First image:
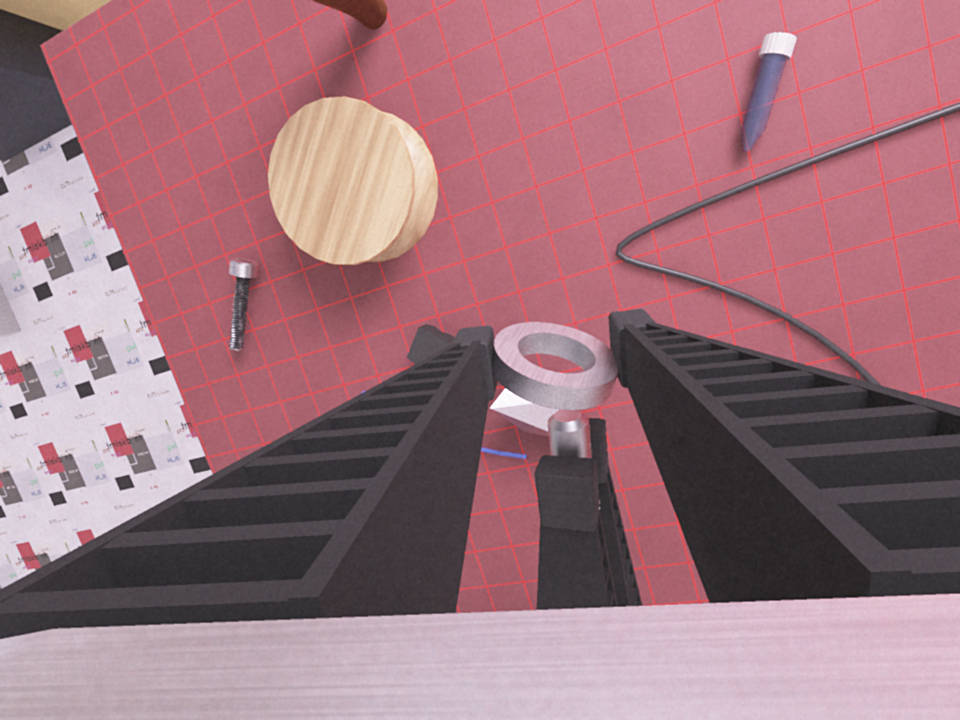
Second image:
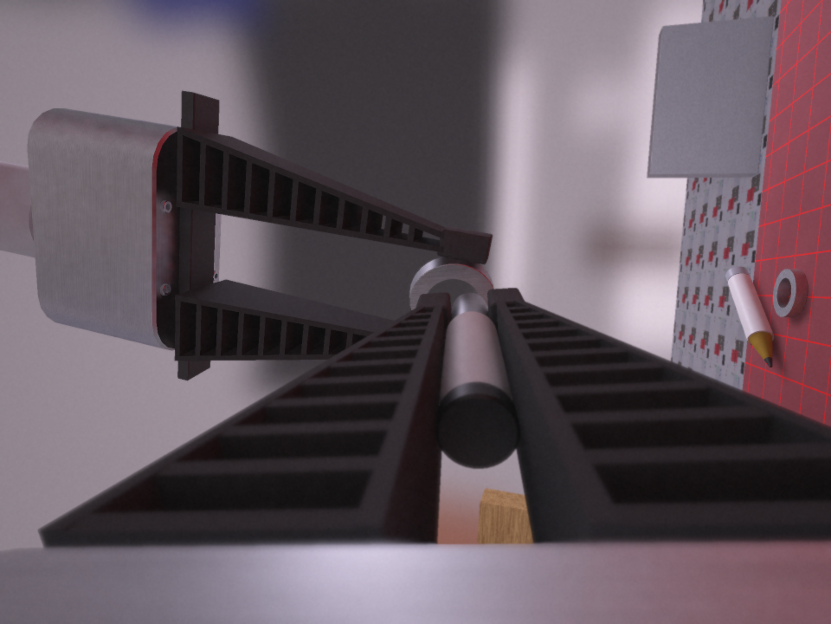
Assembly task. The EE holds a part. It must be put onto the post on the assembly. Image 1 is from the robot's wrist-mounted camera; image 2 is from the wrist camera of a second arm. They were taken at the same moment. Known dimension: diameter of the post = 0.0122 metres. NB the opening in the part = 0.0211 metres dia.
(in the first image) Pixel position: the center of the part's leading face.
(551, 373)

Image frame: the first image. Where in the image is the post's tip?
(567, 415)

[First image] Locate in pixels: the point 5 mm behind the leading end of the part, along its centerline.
(555, 357)

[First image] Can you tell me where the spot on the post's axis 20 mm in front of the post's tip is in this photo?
(561, 352)

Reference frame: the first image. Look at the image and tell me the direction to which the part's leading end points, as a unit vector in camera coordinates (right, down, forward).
[-0.14, 0.85, 0.51]

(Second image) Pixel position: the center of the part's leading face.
(452, 302)

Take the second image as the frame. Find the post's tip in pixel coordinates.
(469, 308)

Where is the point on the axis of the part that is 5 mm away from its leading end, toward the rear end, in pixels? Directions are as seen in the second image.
(451, 296)

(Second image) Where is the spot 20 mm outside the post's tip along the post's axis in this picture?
(468, 294)

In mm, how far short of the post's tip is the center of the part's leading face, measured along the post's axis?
16.7 mm

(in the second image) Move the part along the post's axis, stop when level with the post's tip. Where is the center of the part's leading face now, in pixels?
(451, 314)

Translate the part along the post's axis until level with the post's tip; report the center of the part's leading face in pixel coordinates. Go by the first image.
(556, 426)

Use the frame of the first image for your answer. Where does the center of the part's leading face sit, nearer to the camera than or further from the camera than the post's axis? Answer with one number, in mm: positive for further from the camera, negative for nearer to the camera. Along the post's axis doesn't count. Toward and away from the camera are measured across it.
-5.8

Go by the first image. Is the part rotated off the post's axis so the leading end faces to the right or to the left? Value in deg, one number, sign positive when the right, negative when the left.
-17

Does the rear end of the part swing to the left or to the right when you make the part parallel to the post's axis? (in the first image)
Left

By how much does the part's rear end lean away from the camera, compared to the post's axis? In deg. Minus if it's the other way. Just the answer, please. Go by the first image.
-7

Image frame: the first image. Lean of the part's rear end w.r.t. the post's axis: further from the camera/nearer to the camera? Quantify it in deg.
Nearer, 7°

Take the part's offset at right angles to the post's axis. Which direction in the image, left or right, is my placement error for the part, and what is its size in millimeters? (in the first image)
Left, 3.3 mm

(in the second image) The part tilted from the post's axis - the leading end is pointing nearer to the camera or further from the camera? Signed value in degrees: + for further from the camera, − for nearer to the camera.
18
